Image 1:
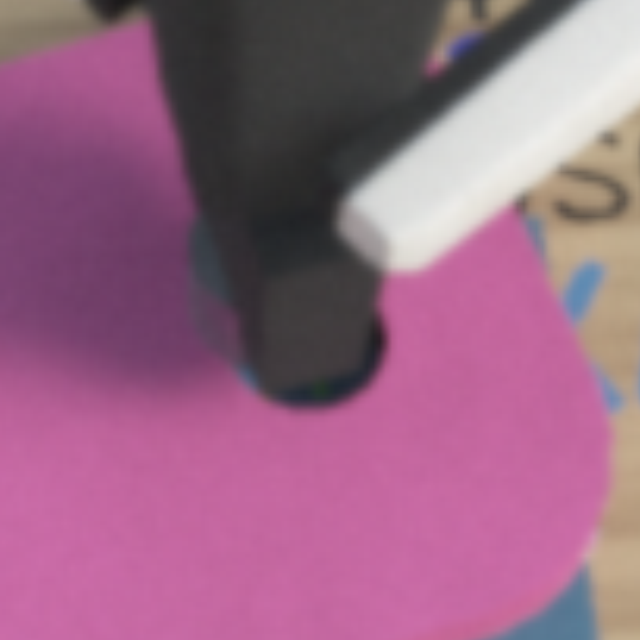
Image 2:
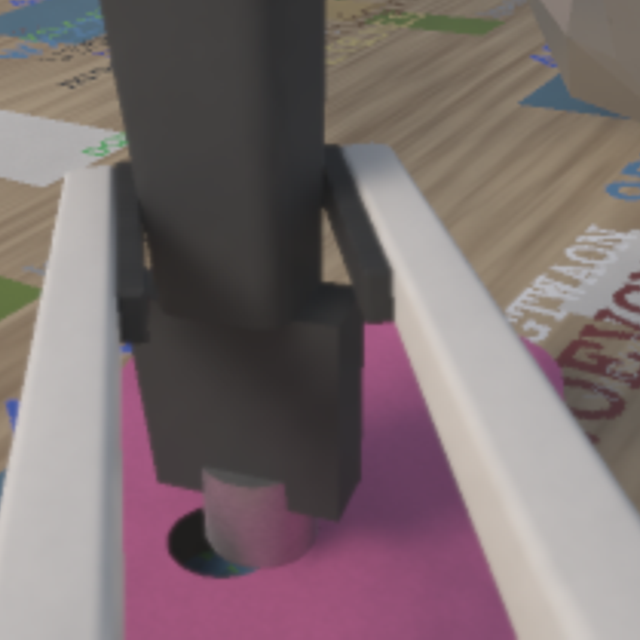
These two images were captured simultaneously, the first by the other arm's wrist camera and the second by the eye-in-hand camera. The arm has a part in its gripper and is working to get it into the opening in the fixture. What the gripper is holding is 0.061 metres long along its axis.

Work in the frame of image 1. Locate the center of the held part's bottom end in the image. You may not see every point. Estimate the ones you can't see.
[266, 303]
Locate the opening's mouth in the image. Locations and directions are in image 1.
[307, 337]
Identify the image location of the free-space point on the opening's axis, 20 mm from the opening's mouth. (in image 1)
[319, 199]
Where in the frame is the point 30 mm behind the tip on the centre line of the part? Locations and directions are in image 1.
[280, 82]
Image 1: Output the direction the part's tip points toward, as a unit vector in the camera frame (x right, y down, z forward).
[-0.01, 0.51, 0.86]
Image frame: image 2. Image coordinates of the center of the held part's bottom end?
[262, 532]
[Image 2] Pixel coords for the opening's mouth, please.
[224, 539]
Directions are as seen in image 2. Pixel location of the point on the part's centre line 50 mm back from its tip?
[220, 51]
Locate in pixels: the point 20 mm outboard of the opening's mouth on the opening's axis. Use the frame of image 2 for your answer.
[206, 353]
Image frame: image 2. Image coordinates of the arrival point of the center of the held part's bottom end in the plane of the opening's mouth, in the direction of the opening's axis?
[262, 534]
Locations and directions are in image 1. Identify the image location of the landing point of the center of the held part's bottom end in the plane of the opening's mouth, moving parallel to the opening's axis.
[266, 303]
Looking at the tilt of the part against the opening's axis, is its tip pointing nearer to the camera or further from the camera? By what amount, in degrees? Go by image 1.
0°
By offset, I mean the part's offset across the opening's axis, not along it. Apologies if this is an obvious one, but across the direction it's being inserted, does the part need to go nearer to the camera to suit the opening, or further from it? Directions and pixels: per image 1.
nearer
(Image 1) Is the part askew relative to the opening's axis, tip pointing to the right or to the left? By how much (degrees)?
0°
